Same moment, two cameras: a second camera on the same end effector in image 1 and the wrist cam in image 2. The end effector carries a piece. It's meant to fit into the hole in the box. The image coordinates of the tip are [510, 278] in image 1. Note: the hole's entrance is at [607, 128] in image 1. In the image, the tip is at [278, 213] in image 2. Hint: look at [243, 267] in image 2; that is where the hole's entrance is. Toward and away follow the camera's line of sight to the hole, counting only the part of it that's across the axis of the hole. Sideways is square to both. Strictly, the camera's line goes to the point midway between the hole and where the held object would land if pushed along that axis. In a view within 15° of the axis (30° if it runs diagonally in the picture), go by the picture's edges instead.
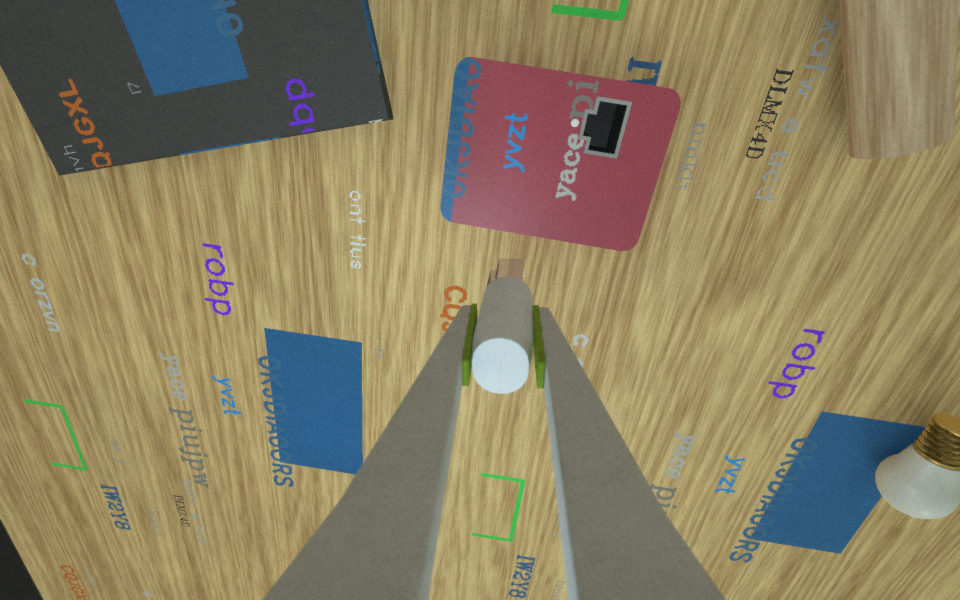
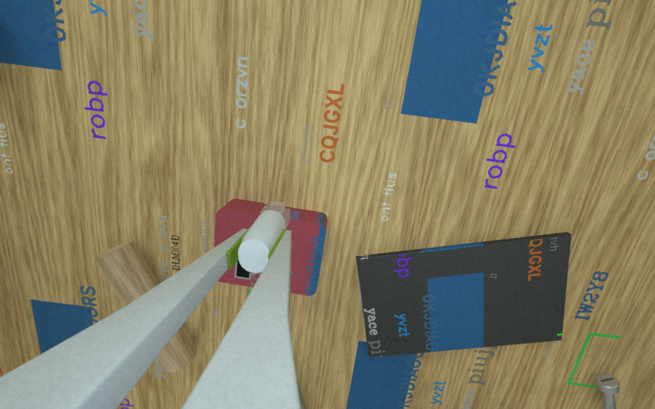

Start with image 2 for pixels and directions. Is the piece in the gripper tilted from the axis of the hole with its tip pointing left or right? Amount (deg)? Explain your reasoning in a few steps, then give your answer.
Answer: Tip at [278, 213]
30 mm back along its center line: [263, 240]
If it were straight, that would be at [262, 239]
The difference has a component of 0.8 px right
At about 2.75 px/mm, that's 0.8 / 2.75 = 0.3 mm
Its back end leans asin(0.3 / 30) = 1° that way, so its tip points left
Answer: Left, 1 degree

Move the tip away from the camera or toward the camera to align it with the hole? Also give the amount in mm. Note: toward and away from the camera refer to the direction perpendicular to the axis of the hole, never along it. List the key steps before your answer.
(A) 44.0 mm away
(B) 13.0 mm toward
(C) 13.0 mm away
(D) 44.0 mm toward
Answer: Tip at [278, 213], hole at [243, 267]
Gap along the axis ≈ 15.9 mm
Pushed straight in, it lands at [284, 203]
Its miss has a component of 75.6 px toward the camera
Scale that way ≈ 1.72 px/mm
Offset = 75.6 / 1.72 = 44.0 mm
Answer: A

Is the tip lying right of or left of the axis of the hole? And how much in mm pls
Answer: Right, 0.8 mm

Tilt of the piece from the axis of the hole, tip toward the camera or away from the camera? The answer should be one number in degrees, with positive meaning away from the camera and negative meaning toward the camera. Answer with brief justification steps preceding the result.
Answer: If it were straight, the piece would be seen about 21° from end-on
It's seen about 22° from end-on
Its back end leans 22 - 21 = 1° away from the camera, so its tip points toward the camera
Answer: -1

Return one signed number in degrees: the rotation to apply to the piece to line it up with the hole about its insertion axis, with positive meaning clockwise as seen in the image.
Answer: 8
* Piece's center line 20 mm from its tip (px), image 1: [506, 311]
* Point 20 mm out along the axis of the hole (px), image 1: [621, 135]
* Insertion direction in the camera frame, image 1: [0.10, -0.43, 0.90]
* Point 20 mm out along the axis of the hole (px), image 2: [231, 287]
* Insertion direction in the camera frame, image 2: [0.03, -0.29, 0.96]
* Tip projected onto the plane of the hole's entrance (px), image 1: [512, 258]
